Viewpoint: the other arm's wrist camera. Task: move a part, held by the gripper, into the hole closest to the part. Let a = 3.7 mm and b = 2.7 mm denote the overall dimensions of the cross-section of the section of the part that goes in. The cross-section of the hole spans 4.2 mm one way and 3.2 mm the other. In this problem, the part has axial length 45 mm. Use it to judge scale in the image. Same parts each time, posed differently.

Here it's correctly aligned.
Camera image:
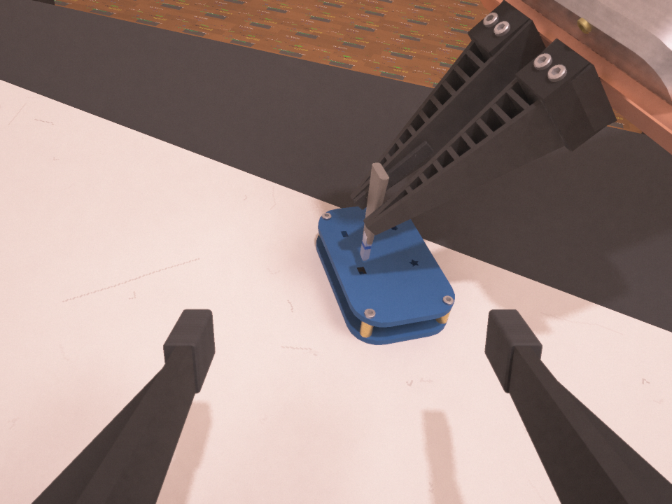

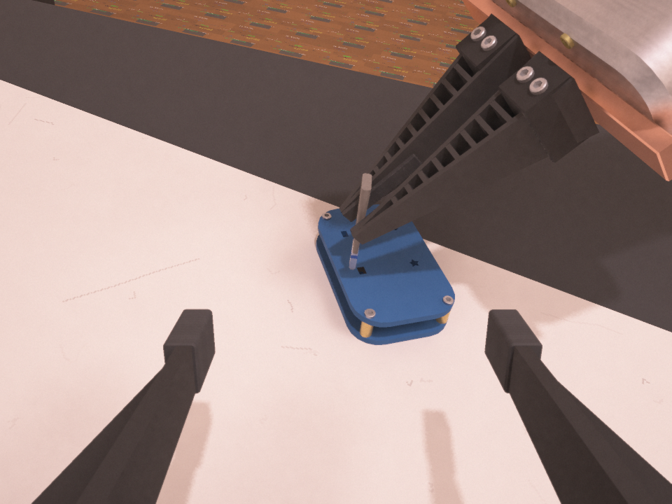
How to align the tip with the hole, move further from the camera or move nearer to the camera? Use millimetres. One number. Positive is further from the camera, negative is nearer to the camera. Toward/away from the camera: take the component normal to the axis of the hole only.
2.1
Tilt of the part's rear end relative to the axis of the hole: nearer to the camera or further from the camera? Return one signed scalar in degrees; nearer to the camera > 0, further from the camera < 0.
0
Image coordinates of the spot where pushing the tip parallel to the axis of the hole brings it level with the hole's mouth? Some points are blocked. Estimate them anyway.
(351, 272)
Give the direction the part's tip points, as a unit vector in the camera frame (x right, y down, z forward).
[-0.10, 0.73, 0.67]
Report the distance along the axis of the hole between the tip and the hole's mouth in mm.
2.3 mm

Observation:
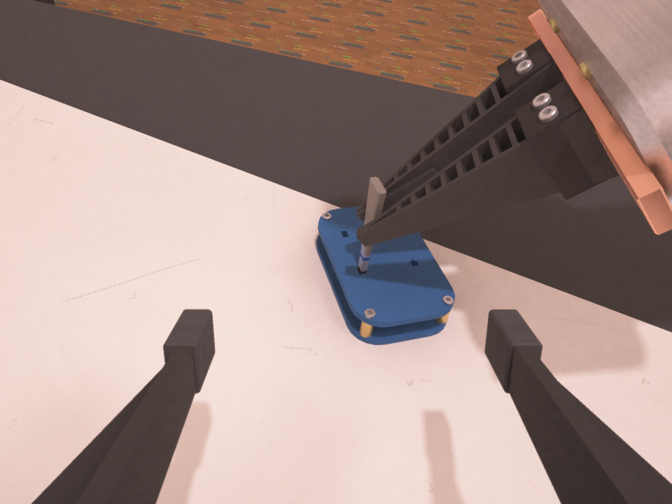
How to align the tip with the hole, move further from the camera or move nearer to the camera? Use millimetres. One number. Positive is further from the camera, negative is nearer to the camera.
-0.1
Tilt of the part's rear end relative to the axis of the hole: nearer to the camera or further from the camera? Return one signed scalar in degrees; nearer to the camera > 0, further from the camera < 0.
0
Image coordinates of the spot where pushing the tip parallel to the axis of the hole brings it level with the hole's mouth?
(362, 270)
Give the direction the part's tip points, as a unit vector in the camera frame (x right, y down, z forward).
[-0.10, 0.73, 0.67]
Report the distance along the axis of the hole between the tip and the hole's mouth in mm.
0.2 mm

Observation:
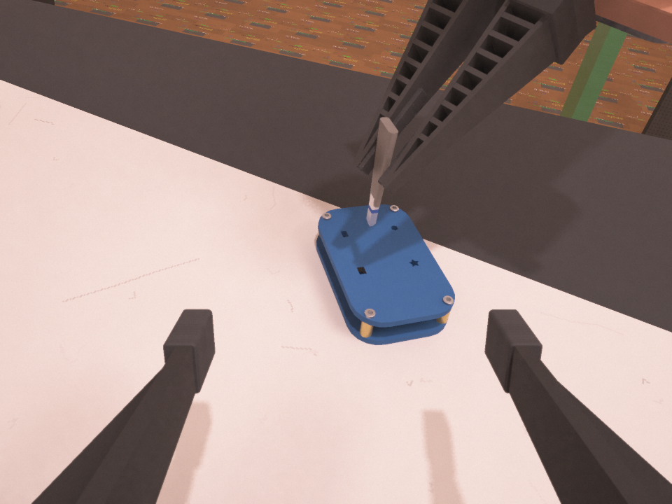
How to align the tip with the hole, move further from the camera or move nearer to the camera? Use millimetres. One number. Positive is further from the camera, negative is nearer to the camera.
0.0
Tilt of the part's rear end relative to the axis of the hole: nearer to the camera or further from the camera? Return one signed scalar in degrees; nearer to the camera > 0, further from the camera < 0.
0
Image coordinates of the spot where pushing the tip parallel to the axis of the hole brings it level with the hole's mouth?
(361, 270)
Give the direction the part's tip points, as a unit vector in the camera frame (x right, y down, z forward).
[-0.10, 0.73, 0.67]
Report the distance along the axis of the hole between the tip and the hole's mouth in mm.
25.5 mm

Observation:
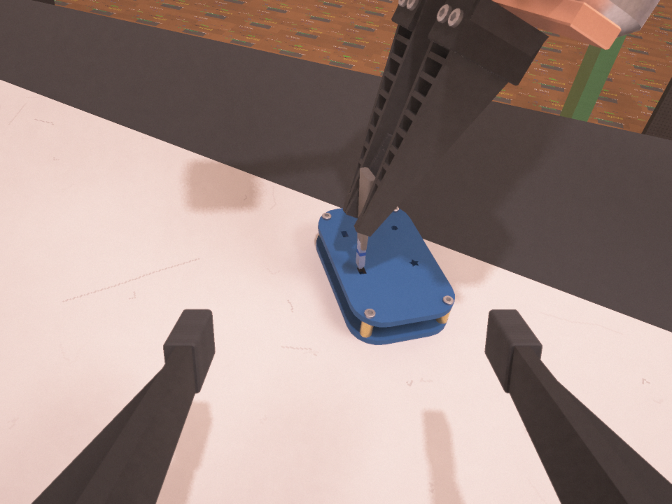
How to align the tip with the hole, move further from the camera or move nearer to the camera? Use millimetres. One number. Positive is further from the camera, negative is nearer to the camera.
0.5
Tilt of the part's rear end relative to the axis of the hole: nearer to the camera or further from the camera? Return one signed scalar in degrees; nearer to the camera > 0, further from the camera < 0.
-6
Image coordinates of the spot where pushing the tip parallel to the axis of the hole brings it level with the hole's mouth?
(359, 270)
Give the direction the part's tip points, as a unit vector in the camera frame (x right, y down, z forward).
[-0.04, 0.81, 0.59]
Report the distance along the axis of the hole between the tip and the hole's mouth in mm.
1.9 mm

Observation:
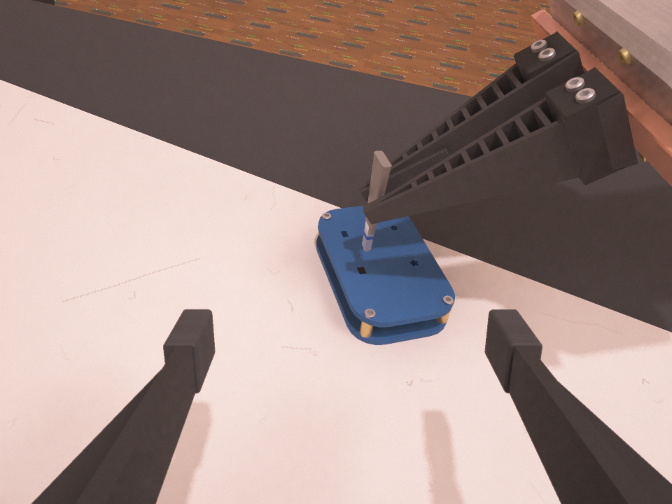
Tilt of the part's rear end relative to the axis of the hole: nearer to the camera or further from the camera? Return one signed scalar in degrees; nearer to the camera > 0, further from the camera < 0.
0
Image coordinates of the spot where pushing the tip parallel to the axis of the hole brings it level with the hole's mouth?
(361, 270)
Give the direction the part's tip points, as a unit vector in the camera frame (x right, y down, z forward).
[-0.10, 0.73, 0.67]
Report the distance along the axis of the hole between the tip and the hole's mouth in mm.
11.8 mm

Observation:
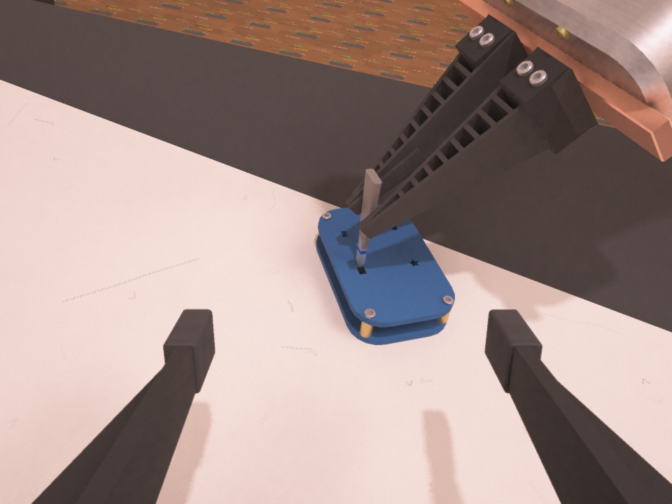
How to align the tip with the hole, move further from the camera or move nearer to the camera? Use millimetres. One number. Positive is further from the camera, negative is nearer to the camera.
-3.2
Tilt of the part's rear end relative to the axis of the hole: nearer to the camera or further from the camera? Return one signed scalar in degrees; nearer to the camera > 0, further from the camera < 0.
-3
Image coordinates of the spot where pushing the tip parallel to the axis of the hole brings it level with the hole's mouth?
(359, 264)
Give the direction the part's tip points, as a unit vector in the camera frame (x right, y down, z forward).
[-0.09, 0.77, 0.63]
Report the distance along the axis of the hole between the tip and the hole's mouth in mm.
0.2 mm
